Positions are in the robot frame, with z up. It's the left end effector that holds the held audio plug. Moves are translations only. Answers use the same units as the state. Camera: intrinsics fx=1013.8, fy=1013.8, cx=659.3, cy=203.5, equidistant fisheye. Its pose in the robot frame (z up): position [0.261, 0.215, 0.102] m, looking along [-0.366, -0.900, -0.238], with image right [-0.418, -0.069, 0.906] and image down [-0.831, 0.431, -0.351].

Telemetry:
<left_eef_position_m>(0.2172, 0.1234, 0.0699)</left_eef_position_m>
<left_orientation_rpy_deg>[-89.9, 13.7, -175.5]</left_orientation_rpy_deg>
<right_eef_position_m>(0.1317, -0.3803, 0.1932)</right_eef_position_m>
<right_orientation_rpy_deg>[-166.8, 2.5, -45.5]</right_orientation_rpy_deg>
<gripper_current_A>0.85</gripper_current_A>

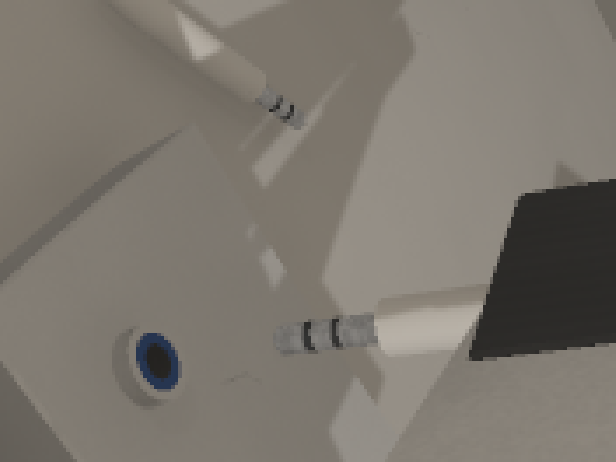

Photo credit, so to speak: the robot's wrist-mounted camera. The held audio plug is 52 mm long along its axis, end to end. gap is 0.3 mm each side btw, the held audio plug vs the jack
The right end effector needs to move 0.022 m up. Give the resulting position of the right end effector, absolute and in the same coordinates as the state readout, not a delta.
(0.1317, -0.3803, 0.2152)
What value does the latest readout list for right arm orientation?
[-166.8, 2.5, -45.5]
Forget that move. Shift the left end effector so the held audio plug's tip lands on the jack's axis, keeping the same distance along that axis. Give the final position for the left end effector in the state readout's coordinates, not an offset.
(0.2230, 0.1306, 0.0699)
